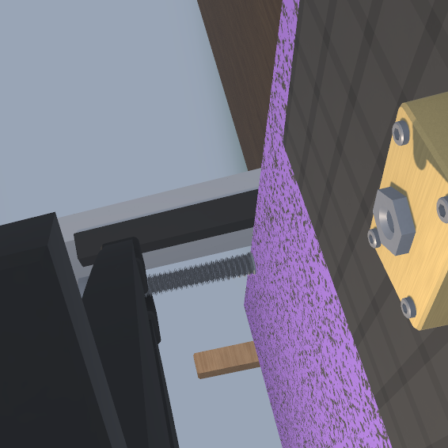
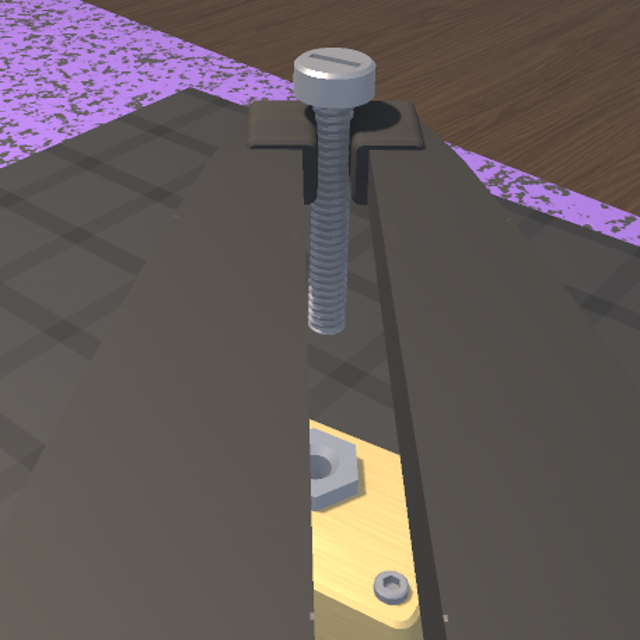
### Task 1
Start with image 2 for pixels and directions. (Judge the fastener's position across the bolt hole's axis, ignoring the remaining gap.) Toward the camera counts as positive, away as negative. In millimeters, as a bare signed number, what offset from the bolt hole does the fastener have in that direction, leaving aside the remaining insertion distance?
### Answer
8
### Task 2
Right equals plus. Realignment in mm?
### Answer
-1 mm
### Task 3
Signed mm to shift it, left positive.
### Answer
1 mm
